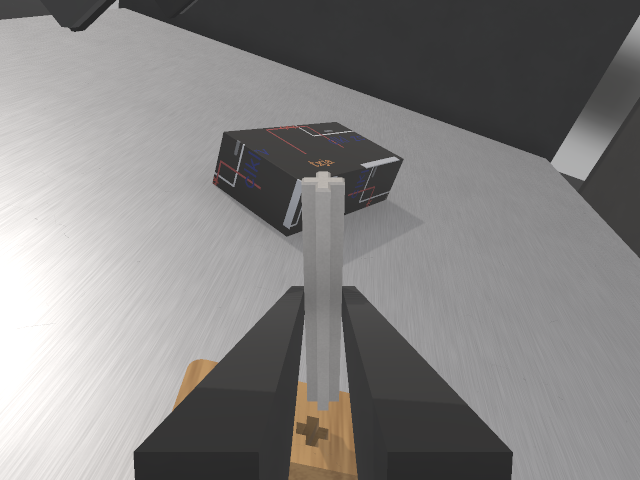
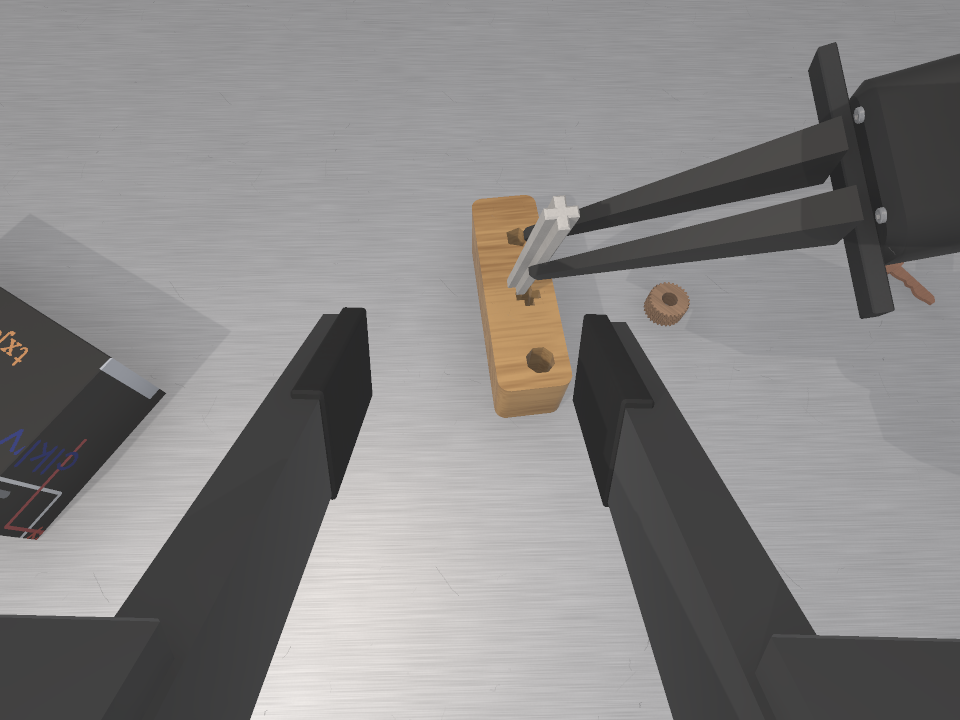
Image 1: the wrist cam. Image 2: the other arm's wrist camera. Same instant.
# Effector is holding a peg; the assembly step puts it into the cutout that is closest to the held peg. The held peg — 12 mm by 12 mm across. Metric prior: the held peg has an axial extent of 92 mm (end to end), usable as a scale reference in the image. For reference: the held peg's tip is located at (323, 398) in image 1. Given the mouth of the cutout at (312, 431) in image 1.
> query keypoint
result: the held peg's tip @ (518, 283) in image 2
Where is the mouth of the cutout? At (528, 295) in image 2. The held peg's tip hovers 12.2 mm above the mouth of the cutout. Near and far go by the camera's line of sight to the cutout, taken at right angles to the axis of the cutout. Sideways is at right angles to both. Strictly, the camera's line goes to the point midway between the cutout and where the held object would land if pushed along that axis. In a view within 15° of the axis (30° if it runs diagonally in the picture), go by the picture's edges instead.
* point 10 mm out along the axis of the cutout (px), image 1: (320, 414)
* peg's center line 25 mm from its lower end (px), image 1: (323, 351)
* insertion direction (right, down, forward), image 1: [-0.31, 0.82, 0.48]
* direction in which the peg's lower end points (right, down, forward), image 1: [0.00, 0.85, 0.53]
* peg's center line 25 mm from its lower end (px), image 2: (527, 269)
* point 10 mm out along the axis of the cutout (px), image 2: (530, 285)
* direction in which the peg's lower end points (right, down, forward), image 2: [-0.08, 0.12, 0.99]
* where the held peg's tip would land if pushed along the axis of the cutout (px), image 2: (516, 295)
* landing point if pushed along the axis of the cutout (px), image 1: (313, 418)
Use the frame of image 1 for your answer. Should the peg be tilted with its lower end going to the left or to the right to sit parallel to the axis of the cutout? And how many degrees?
16° left
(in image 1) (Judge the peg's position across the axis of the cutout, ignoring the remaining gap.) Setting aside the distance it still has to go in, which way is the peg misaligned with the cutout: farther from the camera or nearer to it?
Farther
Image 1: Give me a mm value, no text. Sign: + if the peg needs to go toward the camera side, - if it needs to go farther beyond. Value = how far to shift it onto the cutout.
5.7
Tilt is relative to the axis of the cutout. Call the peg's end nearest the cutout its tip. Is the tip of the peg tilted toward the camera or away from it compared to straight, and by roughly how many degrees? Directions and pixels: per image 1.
Away from the camera, 8°
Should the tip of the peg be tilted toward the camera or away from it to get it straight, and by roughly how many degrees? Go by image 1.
Toward the camera, 8°
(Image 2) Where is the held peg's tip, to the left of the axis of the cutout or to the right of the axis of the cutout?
left
